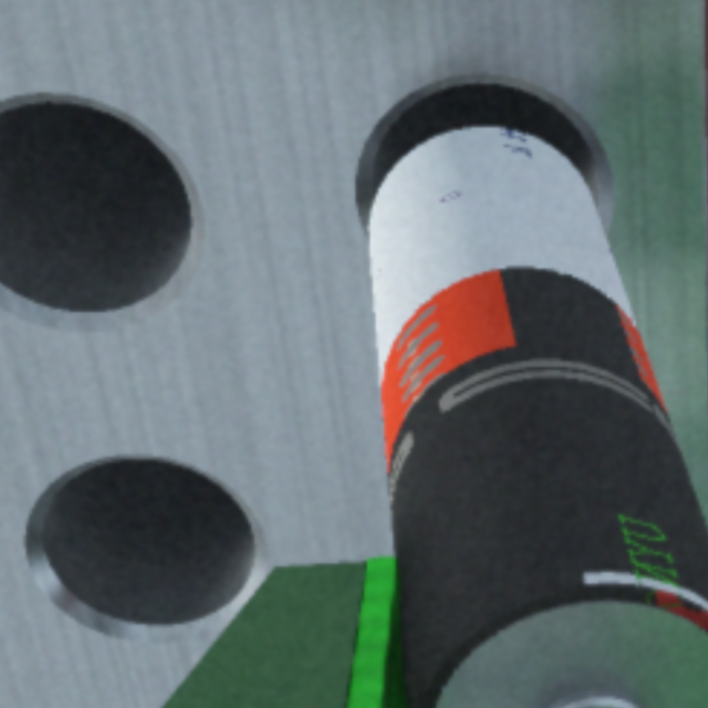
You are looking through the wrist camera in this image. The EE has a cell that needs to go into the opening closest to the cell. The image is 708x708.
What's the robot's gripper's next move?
Tilt the cell's rear end 5° left and 3° farther from the camera, pivoting on its tip. Then slide it straight in.
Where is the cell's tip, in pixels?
(484, 233)
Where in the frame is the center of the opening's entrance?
(486, 196)
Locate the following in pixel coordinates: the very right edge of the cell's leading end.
(597, 234)
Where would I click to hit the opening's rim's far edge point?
(483, 297)
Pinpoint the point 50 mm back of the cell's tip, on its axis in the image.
(557, 574)
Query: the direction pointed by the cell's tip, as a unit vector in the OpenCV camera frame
[-0.22, -0.51, 0.83]
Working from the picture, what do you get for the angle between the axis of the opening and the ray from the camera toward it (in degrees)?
25°
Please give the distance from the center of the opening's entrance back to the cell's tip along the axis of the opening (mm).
7.0 mm
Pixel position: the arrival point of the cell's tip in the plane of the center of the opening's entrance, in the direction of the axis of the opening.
(485, 197)
